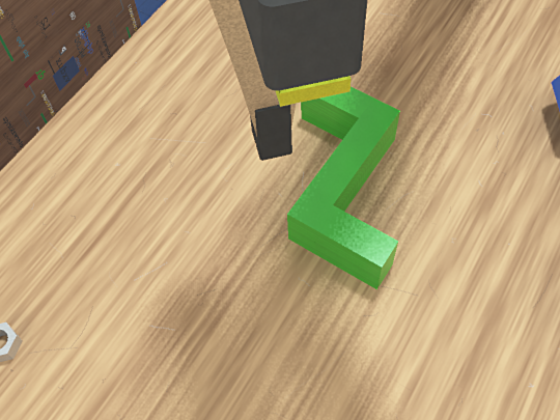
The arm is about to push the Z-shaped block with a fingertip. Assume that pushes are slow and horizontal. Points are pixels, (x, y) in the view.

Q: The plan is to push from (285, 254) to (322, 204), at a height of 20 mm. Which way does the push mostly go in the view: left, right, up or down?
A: up

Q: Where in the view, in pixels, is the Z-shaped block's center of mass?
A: (345, 173)

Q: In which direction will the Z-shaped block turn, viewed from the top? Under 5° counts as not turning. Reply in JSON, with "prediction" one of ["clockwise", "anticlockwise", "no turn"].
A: {"prediction": "no turn"}
